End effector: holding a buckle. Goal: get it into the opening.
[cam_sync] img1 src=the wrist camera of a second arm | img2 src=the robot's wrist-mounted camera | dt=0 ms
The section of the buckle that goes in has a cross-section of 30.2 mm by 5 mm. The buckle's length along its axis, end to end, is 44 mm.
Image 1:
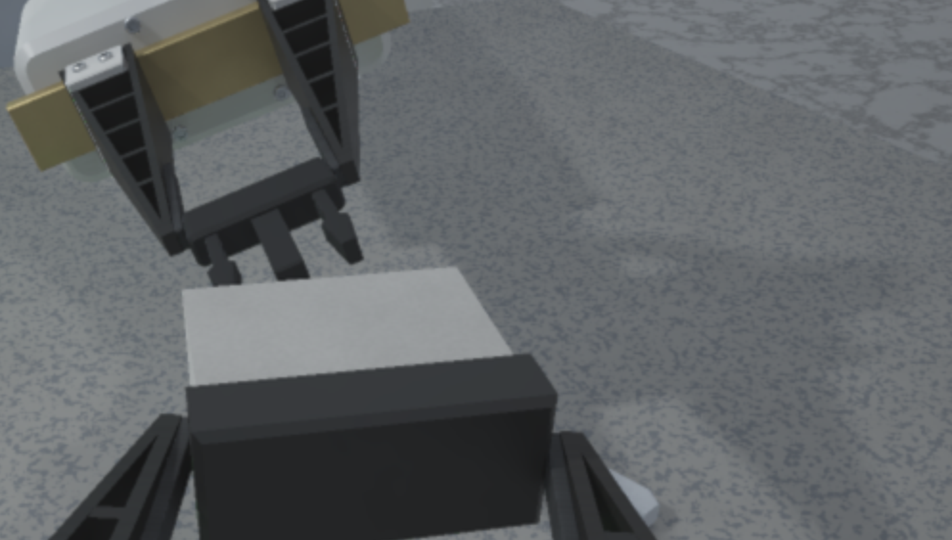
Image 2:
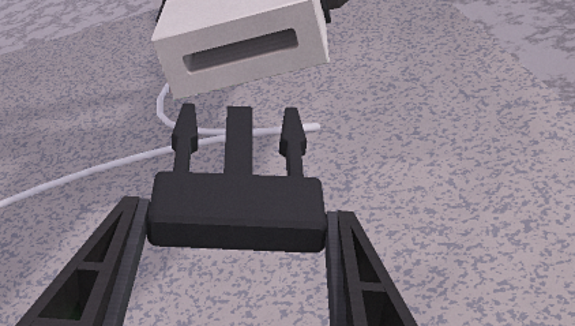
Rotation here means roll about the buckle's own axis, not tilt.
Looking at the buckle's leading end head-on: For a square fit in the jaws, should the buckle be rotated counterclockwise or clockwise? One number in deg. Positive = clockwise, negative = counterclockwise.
0
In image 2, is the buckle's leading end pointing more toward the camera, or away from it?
Away
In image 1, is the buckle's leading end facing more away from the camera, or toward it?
Toward
